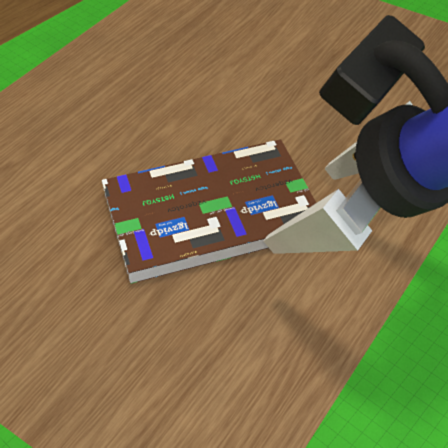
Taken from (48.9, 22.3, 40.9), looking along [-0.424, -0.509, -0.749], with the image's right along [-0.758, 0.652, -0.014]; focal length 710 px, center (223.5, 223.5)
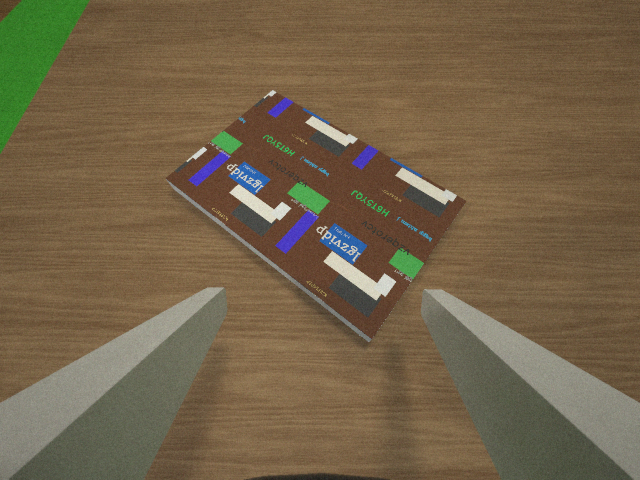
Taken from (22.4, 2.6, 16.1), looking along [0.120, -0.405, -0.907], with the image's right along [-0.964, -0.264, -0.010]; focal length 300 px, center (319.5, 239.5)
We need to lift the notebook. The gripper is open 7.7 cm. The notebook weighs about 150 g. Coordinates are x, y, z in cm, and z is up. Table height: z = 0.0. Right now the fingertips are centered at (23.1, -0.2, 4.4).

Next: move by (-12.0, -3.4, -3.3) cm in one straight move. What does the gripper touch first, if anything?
Nothing

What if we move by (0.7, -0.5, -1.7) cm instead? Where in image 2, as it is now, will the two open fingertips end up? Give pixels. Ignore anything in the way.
(226, 294) and (395, 295)

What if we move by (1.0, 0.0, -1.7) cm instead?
(216, 302) and (387, 304)

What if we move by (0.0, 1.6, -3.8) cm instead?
(236, 349) and (394, 351)
